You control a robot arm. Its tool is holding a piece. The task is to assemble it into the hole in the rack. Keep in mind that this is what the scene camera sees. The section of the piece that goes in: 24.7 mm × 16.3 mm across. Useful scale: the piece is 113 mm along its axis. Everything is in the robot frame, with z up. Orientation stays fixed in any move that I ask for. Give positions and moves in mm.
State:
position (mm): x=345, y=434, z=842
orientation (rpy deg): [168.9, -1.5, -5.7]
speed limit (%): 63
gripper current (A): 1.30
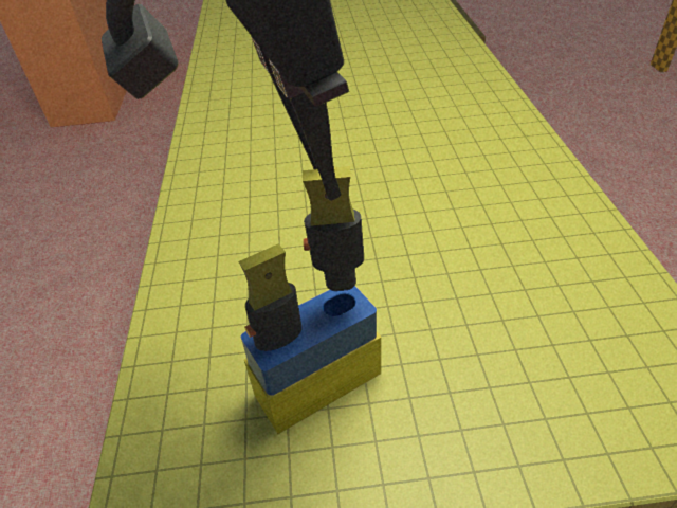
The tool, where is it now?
x=345, y=434, z=842
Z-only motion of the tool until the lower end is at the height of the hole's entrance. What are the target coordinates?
x=345, y=434, z=819
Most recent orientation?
[168.9, -1.5, -5.7]
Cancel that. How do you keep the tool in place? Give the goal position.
x=345, y=434, z=842
